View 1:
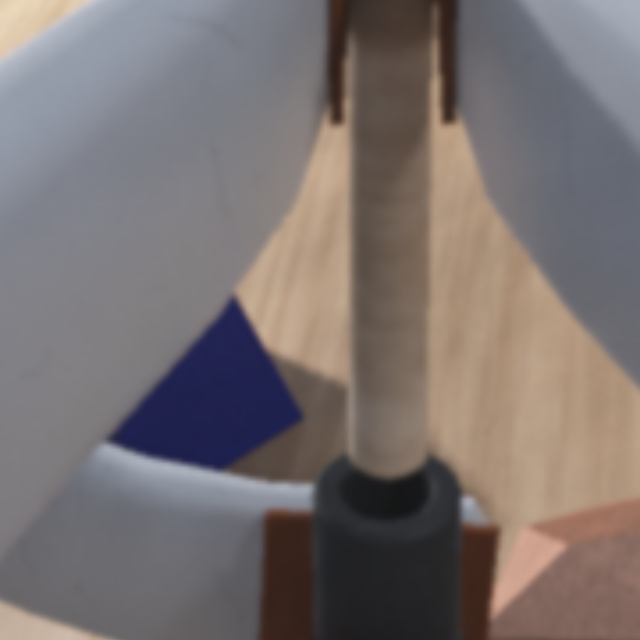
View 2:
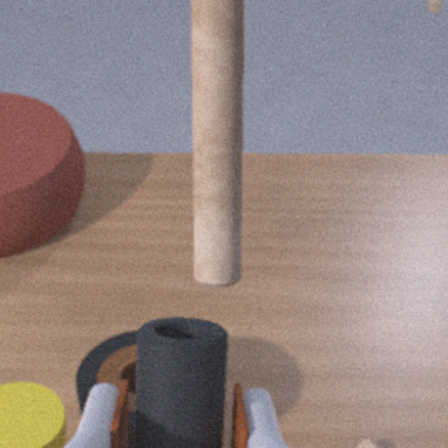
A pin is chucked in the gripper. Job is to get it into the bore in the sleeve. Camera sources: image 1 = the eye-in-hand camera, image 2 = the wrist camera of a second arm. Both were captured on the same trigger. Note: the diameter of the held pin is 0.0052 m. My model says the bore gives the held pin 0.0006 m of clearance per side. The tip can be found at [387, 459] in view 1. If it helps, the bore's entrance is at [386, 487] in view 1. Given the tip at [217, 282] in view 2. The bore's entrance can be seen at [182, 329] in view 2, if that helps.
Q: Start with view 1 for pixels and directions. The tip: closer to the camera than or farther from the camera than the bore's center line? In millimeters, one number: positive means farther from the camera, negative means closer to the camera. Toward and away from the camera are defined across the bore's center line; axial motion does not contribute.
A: -3.7
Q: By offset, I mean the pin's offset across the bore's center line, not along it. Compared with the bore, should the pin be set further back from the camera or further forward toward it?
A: Further back
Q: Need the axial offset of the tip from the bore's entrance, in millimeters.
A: 5.4 mm
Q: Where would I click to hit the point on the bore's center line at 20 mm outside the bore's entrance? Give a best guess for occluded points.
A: [385, 240]
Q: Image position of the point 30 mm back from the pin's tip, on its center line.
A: [390, 44]
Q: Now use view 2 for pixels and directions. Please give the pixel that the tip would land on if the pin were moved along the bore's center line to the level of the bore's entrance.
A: [215, 329]
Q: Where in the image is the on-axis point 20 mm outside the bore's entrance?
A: [188, 142]
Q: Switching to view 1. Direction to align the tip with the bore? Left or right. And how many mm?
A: Left, 0.1 mm
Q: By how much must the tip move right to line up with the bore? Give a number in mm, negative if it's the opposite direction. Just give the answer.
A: -0.1
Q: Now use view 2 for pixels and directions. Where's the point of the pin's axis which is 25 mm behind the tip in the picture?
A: [217, 31]
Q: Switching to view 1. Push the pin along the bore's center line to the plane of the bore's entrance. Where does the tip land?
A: [388, 524]
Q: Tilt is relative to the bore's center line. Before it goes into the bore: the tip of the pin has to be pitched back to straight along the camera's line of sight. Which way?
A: Away from the lens
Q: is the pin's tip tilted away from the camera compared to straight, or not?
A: no
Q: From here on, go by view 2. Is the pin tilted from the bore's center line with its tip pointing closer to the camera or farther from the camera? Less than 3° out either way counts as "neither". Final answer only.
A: neither
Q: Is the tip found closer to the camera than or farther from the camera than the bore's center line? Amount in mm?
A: Farther, 0.3 mm
